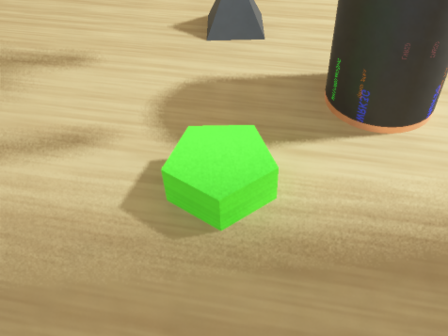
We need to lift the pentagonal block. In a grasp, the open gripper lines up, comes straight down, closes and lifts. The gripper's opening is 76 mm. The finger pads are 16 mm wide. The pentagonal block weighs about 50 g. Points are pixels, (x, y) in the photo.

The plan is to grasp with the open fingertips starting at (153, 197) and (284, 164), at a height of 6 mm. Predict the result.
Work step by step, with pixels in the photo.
Way in: clear.
The fingers overlap it by 17 mm from their tips.
Width at the pads: 56 mm
Once gripped, the pads press on it head-on.
Weight: about 50 g
Center of mass: (221, 171), 3 mm horizontally from the middle of where it's gripped
The pads can hold that.
Answer: It's held firmly, and lifts cleanly.
